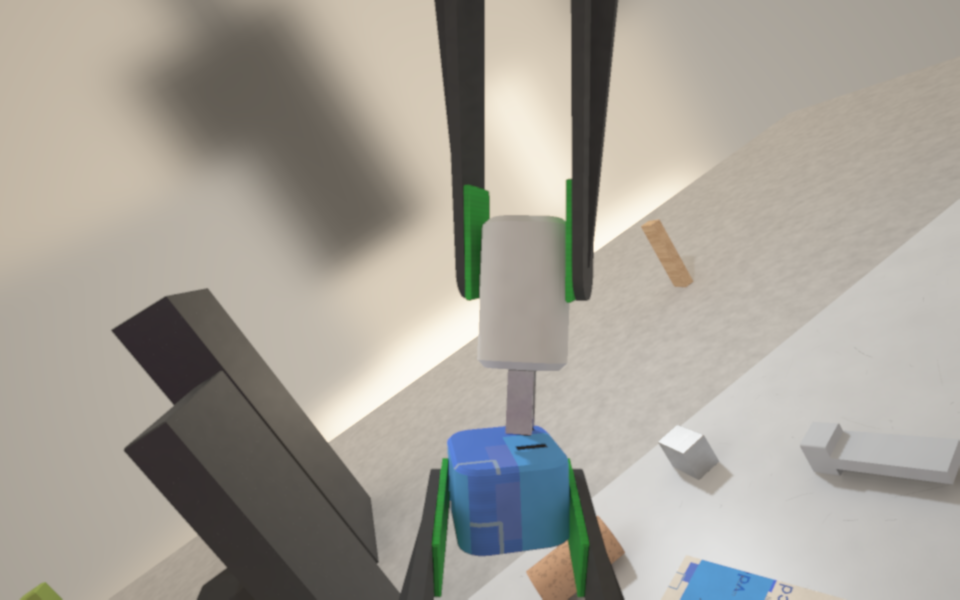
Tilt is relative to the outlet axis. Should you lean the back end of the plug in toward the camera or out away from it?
toward
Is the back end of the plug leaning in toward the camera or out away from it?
away
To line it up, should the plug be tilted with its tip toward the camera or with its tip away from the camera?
Tilt it 10° with its tip away from the camera.
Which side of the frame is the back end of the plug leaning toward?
Right
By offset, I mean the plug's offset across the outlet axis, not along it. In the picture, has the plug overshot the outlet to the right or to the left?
It has overshot to the left.
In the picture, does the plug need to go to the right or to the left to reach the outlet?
It needs to go to the right.
